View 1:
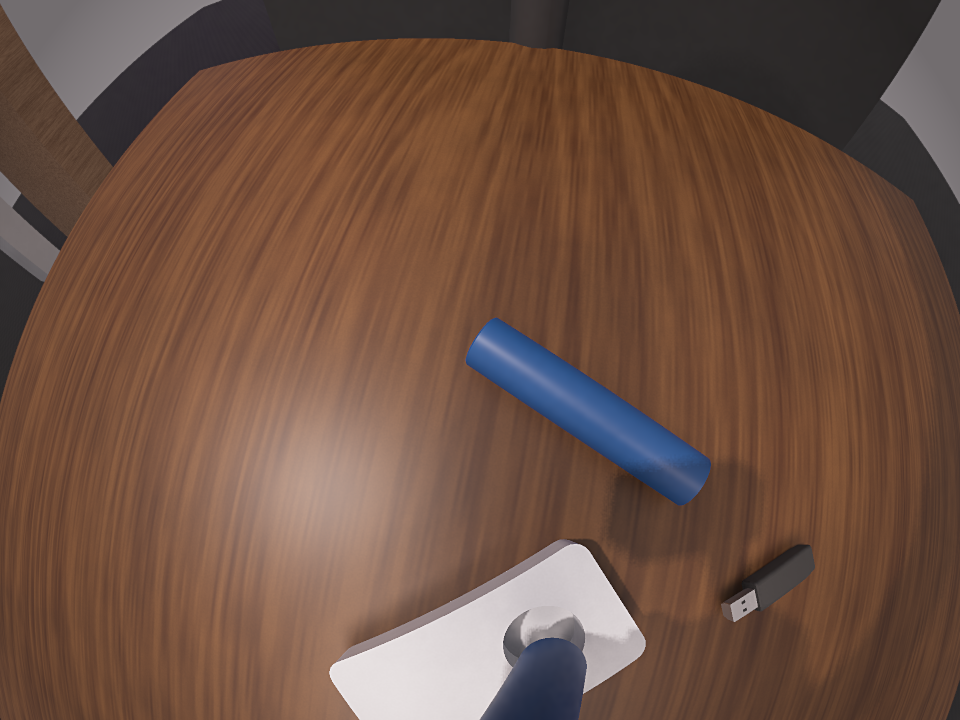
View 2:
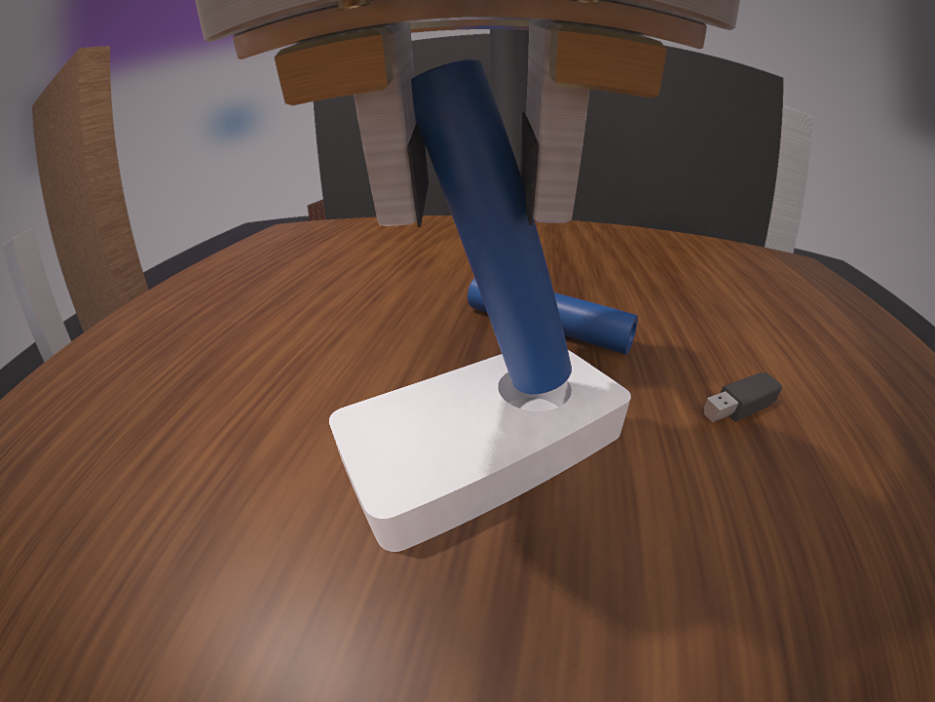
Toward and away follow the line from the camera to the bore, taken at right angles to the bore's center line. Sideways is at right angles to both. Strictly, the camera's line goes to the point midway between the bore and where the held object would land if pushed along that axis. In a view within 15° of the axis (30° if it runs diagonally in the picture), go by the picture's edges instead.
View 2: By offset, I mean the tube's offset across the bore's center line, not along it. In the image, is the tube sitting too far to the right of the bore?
Yes
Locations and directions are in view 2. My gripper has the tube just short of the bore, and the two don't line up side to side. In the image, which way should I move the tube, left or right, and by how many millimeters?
Left, 1.7 mm
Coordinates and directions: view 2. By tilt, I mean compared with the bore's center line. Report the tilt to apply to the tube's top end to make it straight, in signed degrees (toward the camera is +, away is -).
-4°
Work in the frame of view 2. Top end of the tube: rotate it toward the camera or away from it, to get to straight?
Away
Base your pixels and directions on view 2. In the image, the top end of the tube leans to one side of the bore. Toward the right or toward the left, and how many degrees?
Toward the left, 17°
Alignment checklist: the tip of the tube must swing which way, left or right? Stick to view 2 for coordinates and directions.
left
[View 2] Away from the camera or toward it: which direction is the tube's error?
Toward the camera.
